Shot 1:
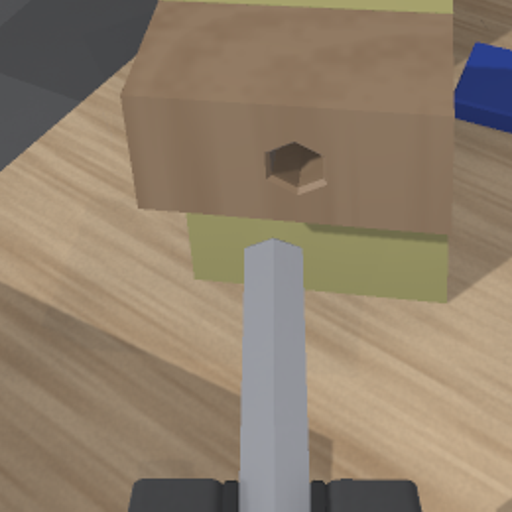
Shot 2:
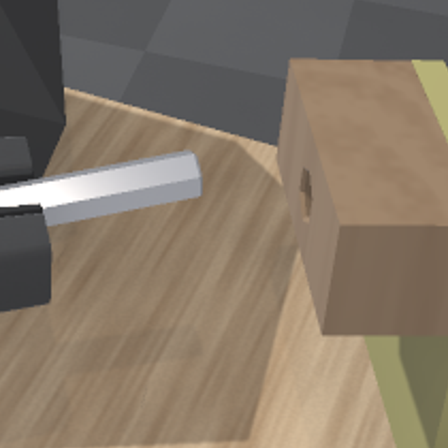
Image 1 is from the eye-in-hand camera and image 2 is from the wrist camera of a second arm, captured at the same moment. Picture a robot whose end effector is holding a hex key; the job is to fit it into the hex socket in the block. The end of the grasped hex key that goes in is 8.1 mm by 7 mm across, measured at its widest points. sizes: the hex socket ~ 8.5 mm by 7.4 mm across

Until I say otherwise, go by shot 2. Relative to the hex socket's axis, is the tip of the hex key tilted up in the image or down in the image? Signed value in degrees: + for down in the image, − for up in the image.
-11

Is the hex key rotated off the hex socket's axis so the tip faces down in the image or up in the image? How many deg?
11° up

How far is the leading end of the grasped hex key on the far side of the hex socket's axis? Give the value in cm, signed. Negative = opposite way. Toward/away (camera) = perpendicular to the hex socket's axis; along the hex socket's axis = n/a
-0.24

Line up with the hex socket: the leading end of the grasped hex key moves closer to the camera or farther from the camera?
Farther
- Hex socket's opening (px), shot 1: [296, 168]
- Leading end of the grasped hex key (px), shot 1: [273, 254]
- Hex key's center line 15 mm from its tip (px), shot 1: [274, 381]
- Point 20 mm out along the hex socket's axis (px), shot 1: [275, 291]
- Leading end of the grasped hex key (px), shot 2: [197, 172]
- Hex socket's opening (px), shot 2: [305, 195]
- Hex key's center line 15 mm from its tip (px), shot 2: [107, 189]
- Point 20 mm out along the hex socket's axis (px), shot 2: [185, 194]
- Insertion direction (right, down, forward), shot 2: [0.99, 0.03, 0.10]
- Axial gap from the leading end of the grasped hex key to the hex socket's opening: 1.83 cm
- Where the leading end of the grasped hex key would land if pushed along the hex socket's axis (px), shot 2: [308, 173]
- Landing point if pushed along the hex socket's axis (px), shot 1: [293, 145]
